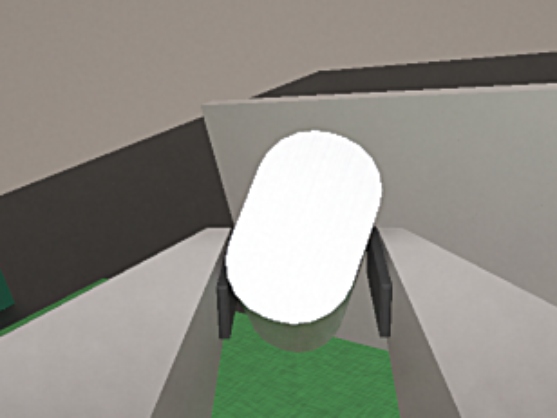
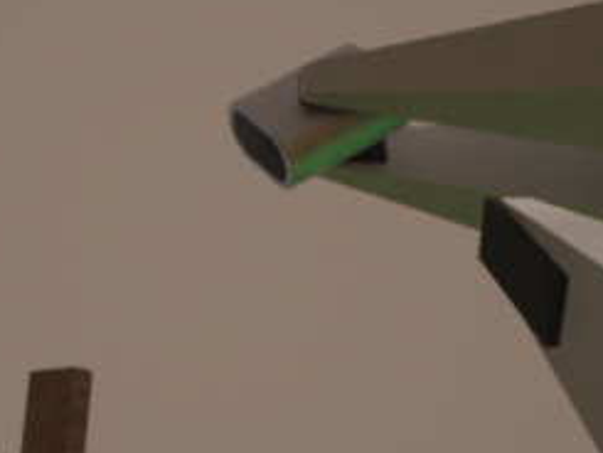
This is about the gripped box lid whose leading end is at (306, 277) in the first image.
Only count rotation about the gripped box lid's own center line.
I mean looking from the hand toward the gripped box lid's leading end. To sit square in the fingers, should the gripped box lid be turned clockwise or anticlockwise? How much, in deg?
anticlockwise, 20 degrees
